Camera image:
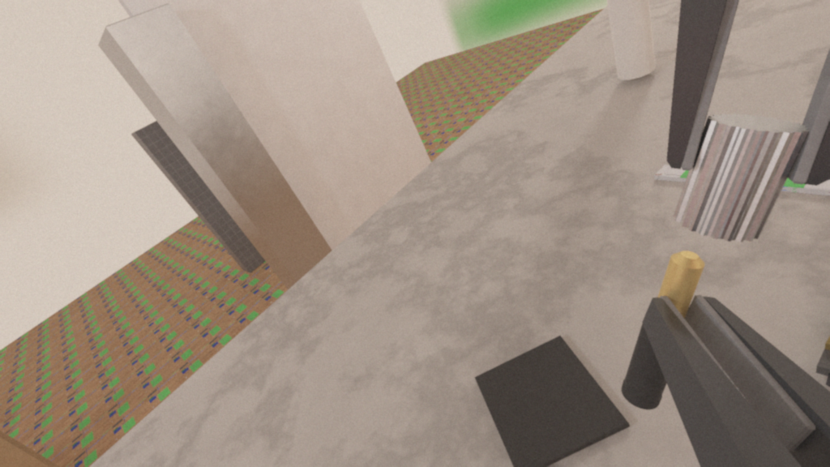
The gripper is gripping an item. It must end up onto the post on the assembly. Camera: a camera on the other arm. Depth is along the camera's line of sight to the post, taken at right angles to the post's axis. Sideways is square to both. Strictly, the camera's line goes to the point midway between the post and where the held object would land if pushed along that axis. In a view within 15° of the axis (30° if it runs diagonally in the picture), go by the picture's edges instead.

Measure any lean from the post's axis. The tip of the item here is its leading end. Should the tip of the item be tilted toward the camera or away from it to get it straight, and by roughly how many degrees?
Away from the camera, 2°

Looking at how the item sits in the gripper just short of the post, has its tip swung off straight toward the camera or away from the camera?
Its tip has swung 2° toward the camera.

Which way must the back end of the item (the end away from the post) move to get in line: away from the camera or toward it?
Toward it

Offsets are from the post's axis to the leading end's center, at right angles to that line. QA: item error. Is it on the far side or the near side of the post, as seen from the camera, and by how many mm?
Near side, 15 mm

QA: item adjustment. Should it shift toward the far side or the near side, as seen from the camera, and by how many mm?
Far side, 15 mm

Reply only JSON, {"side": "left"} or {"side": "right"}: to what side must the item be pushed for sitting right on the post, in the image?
{"side": "left"}
